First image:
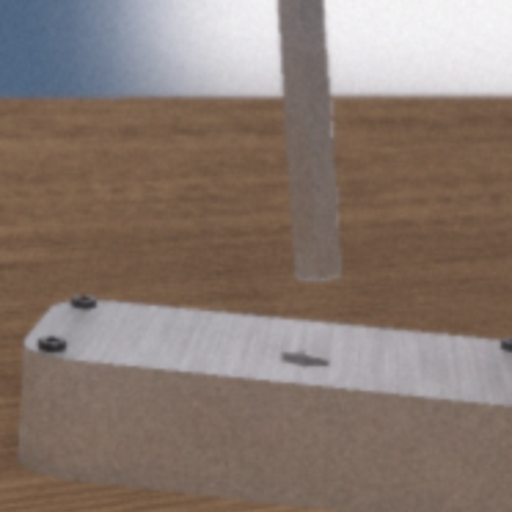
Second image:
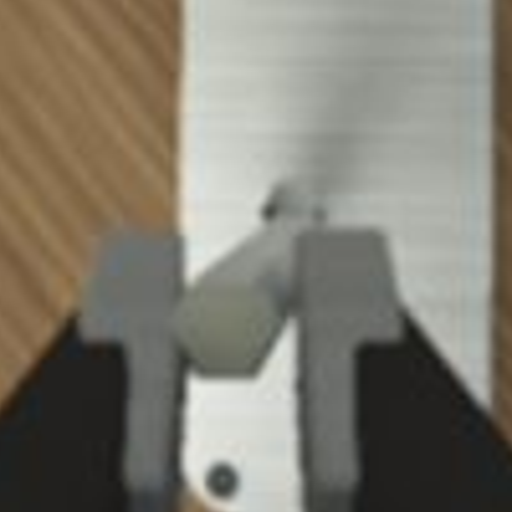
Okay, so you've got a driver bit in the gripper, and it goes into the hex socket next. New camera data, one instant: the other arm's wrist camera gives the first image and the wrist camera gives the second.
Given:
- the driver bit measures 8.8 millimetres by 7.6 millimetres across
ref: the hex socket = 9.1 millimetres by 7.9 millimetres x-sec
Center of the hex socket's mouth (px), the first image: (305, 358)
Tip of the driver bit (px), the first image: (318, 275)
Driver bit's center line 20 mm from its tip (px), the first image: (311, 160)
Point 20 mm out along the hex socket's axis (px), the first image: (315, 245)
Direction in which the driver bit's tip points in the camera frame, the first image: [0.09, 0.97, 0.23]
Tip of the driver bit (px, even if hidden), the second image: (294, 246)
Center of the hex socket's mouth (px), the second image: (294, 214)
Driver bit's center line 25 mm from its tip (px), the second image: (279, 263)
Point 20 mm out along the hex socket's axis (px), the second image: (293, 247)
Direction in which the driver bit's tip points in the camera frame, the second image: [0.10, 0.13, 0.99]
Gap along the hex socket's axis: 14.8 mm
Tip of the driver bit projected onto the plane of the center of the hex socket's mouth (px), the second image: (295, 221)
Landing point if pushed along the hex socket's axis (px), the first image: (311, 359)
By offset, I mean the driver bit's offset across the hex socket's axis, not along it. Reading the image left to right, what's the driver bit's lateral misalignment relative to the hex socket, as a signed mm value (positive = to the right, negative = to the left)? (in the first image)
+1.0 mm
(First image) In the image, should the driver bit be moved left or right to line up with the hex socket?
Left
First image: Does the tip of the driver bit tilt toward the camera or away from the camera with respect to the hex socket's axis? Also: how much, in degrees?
3 deg away
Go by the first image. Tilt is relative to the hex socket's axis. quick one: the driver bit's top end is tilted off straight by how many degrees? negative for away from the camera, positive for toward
+3°
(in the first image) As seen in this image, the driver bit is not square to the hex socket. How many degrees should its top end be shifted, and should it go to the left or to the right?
8 degrees, to the right
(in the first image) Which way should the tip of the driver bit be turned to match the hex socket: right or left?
Left
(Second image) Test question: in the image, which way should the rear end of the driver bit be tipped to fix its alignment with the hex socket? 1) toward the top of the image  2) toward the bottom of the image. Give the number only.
2
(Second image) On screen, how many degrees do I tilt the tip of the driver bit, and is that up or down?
8°, up
